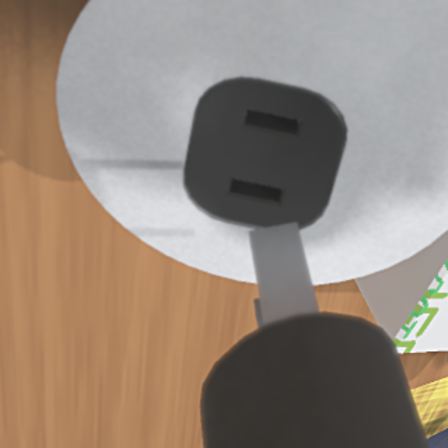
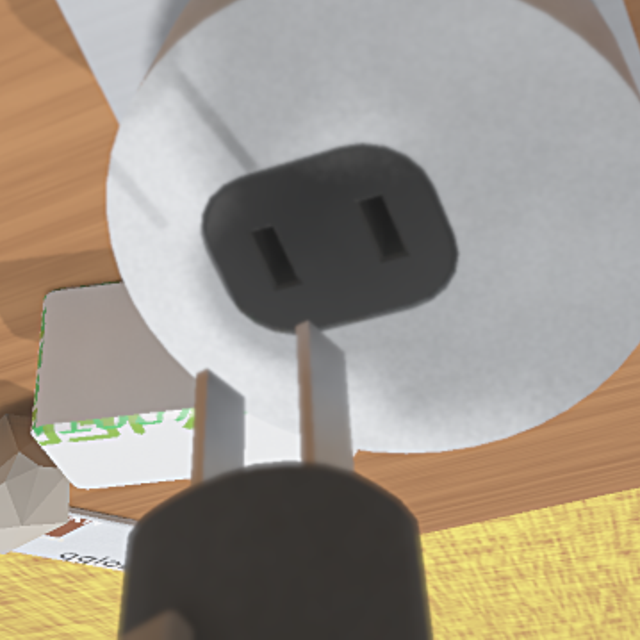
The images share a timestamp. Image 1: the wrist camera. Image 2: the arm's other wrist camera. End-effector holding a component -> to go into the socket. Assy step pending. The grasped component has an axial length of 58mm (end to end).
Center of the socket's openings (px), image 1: x=263, y=158
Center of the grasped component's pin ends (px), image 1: x=274, y=263
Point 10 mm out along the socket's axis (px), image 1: x=253, y=210
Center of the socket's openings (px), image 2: x=327, y=243
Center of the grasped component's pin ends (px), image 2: x=269, y=359
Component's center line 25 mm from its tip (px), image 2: x=272, y=619
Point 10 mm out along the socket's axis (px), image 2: x=319, y=300
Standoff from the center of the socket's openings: 11 mm
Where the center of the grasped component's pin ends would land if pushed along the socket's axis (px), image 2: x=283, y=291
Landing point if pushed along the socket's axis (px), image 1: x=283, y=202
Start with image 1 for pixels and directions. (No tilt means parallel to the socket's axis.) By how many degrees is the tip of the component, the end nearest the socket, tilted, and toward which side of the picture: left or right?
16° to the left
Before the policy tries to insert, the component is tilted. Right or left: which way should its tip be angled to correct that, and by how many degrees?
Right, 16 degrees
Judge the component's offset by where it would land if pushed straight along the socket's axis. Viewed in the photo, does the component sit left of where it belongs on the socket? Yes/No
No
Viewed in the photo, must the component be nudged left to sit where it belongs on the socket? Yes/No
Yes
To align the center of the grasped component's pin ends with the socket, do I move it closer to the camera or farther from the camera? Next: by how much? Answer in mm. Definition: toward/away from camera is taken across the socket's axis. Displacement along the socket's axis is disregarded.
Closer, 7 mm
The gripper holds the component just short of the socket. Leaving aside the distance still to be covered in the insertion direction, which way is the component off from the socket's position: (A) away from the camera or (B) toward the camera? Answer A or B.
A
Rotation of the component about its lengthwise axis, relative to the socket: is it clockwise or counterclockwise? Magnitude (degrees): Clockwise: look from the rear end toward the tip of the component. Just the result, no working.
Counterclockwise, 13°
